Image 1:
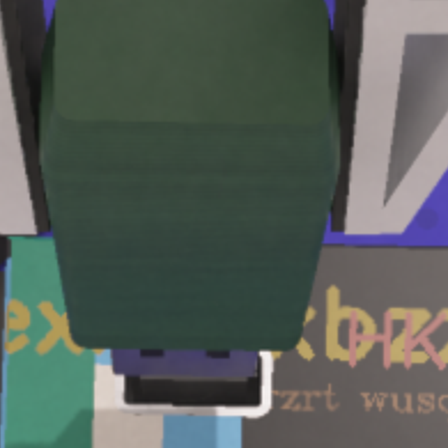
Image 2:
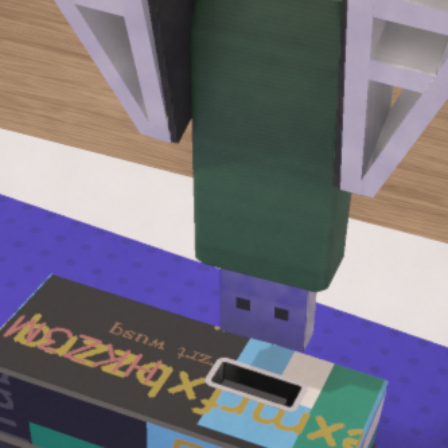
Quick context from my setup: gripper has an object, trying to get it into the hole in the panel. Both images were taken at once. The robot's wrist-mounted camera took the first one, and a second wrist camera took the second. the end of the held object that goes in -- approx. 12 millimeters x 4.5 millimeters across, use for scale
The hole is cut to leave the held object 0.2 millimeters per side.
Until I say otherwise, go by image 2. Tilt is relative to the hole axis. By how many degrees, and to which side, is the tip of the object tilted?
3° to the right
